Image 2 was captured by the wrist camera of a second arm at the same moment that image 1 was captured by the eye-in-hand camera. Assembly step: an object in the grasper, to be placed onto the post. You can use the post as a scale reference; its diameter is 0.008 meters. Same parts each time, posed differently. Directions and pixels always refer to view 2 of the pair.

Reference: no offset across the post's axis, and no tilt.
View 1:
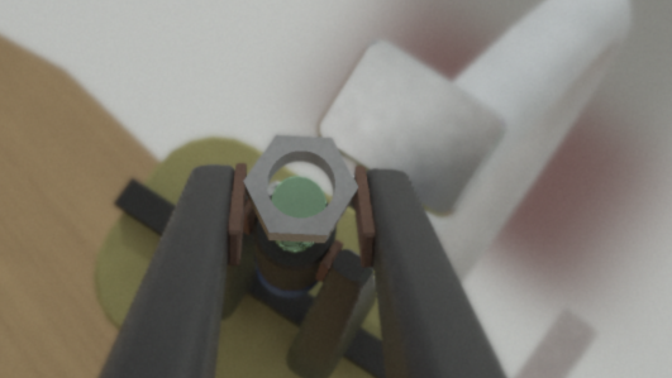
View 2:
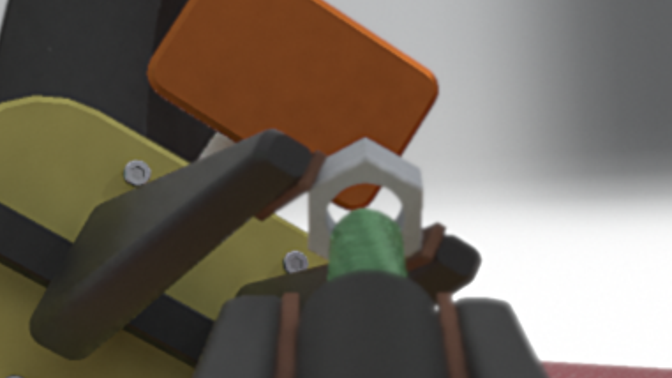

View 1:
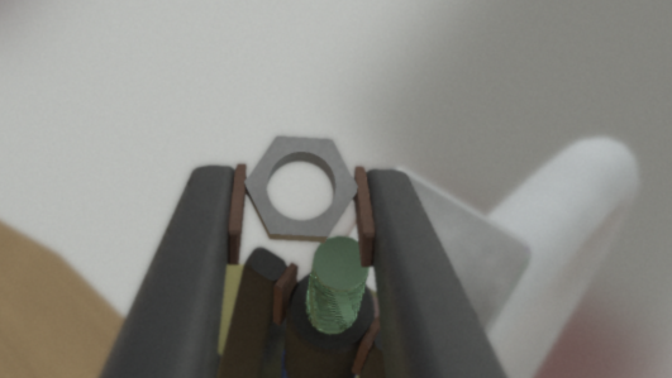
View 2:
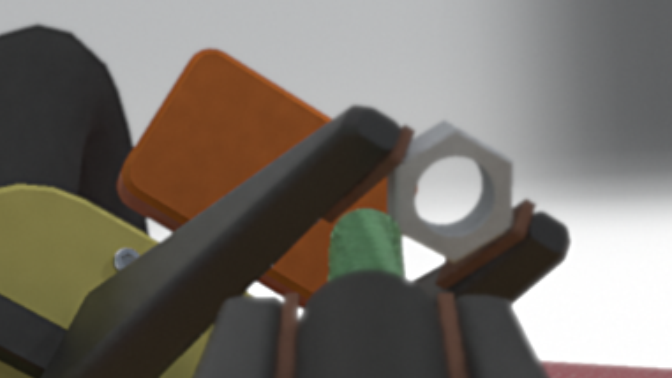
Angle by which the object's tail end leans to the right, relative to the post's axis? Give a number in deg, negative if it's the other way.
-8.1
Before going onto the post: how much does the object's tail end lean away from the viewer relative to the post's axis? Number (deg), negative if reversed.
8.7
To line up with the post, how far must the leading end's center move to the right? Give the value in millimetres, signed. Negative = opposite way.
-10.1

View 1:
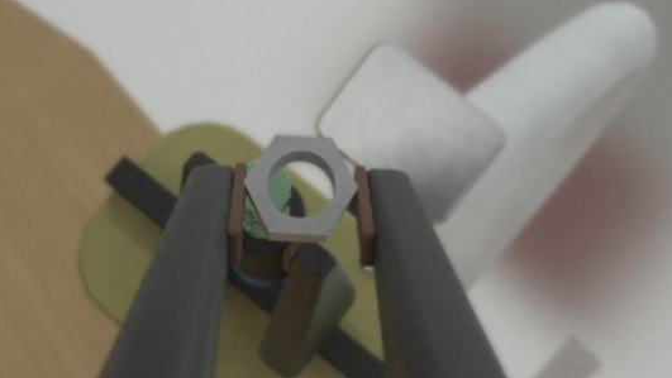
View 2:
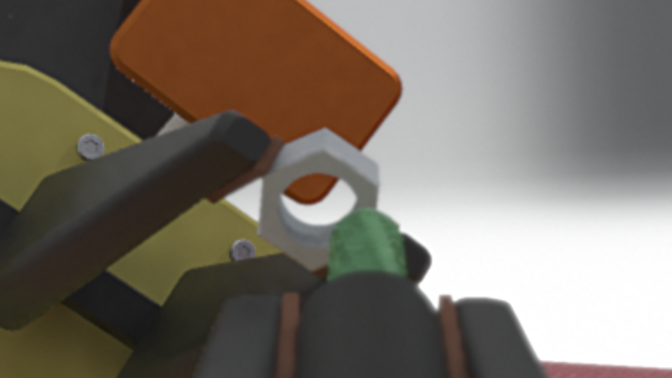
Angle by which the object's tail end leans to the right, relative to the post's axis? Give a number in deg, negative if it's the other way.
0.0
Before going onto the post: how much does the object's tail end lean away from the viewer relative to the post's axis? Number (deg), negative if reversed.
0.0
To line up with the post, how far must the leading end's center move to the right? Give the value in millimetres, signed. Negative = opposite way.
5.2

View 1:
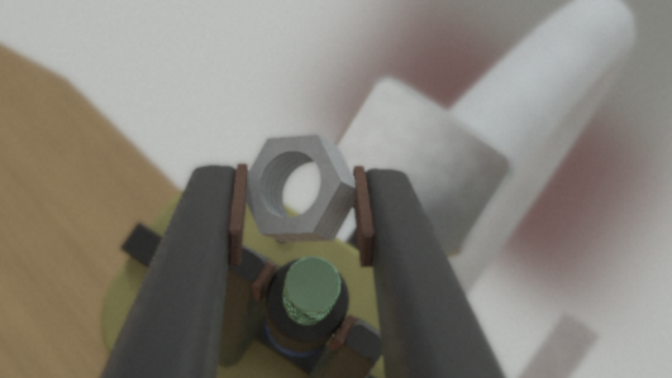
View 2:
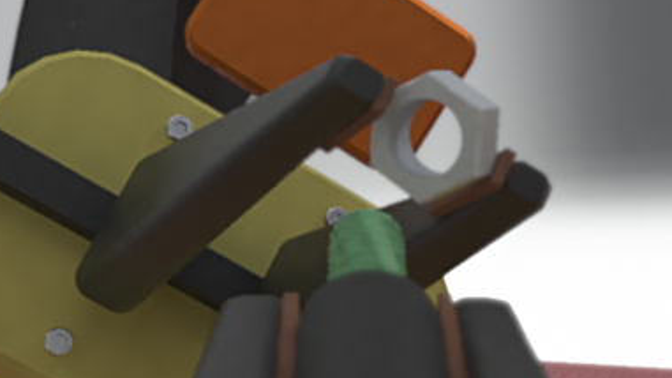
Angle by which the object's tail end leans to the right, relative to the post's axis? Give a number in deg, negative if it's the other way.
22.4
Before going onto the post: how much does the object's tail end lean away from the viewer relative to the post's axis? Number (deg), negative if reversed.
17.2
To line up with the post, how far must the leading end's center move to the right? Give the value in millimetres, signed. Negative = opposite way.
-7.4
